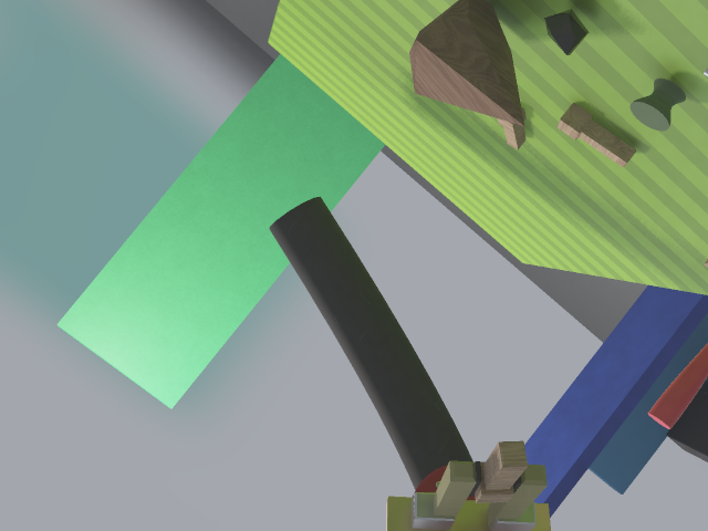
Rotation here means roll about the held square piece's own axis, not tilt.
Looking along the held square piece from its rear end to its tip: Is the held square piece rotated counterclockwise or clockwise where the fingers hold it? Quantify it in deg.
5° clockwise
